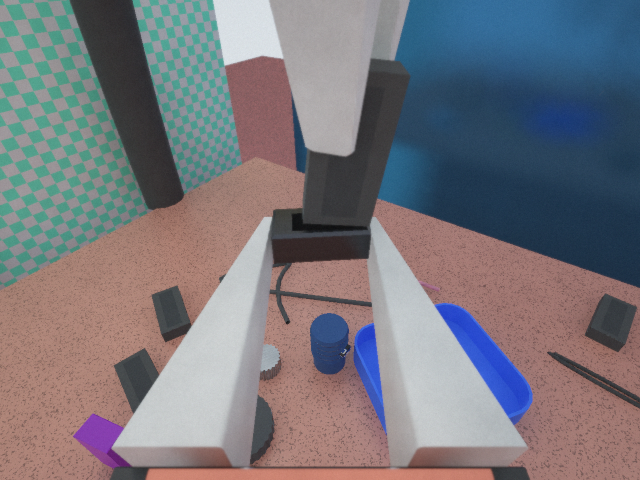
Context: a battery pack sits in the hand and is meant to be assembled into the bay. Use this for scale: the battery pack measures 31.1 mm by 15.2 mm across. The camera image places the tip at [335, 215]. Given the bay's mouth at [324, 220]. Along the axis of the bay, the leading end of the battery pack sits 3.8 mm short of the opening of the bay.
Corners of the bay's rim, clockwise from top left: [291, 213], [354, 210], [359, 227], [292, 231]
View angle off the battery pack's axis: 52.3°
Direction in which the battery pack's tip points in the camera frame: [-0.11, 0.73, 0.67]
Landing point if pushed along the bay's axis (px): [334, 221]

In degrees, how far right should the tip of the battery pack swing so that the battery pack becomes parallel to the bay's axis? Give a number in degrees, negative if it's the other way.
6.9

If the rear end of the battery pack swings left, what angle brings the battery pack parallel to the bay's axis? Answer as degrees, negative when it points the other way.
6.9

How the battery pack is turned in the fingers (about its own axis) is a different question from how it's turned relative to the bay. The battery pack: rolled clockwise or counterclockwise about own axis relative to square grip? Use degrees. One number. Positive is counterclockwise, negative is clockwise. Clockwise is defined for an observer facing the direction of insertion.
28.0

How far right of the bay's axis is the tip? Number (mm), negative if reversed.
5.0

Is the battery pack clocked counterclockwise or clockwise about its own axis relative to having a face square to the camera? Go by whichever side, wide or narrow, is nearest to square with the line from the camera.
Counterclockwise

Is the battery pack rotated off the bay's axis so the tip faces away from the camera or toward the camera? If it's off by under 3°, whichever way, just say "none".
Away

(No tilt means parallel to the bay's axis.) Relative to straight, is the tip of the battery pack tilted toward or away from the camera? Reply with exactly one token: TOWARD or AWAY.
AWAY

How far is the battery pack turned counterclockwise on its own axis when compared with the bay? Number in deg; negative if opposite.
-0.8
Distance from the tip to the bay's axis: 5.1 mm
